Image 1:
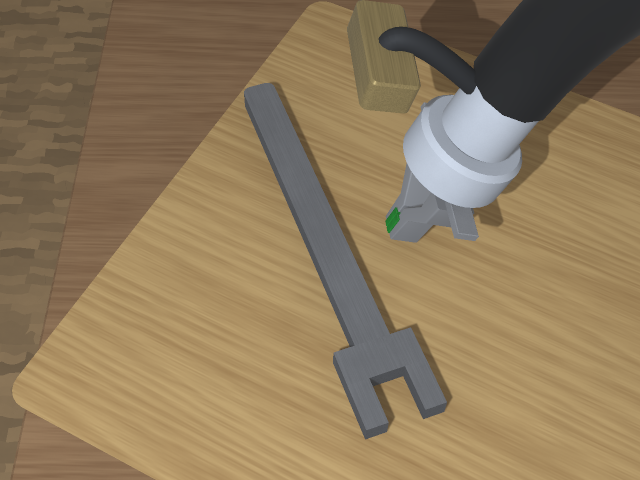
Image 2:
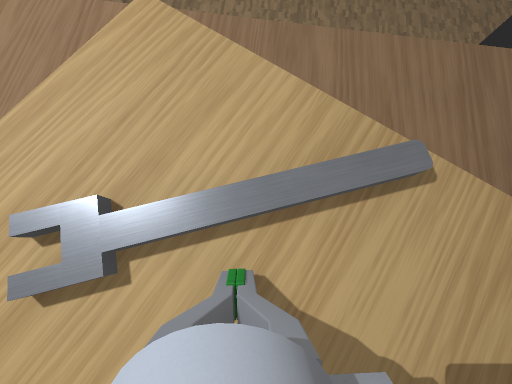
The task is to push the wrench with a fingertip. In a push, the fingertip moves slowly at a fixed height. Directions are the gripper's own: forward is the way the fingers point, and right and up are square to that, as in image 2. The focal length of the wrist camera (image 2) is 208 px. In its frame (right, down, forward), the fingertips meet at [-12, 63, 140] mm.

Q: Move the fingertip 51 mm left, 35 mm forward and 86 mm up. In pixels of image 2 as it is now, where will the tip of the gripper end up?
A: [170, 158]

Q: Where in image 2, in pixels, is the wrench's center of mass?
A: [217, 206]

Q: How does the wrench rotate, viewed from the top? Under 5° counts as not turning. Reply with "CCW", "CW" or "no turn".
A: CW
